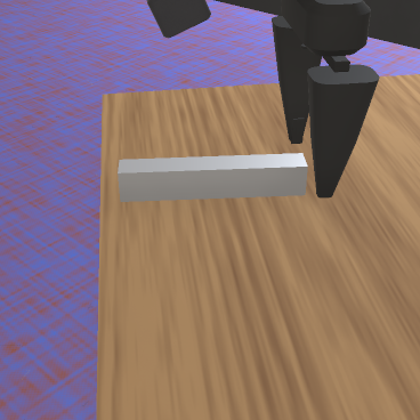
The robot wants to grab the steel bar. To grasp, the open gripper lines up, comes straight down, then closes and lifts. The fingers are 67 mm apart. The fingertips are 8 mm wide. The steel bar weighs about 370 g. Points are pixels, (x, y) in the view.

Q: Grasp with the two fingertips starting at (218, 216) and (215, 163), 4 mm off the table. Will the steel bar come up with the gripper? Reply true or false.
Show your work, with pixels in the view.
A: Way in: clear.
The fingers overlap it by 18 mm from their tips.
Width at the pads: 17 mm
Once gripped, the pads press on it head-on.
Weight: about 370 g
Center of mass: (212, 177), 3 mm horizontally from the middle of where it's gripped
The pads can hold that.
Answer: true
